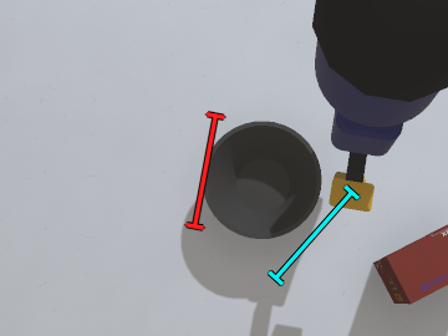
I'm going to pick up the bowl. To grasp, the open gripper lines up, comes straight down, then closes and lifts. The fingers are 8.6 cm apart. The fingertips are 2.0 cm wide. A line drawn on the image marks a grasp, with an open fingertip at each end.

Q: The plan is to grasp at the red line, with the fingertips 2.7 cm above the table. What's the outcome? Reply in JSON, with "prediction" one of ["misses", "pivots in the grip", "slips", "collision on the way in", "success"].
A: {"prediction": "slips"}
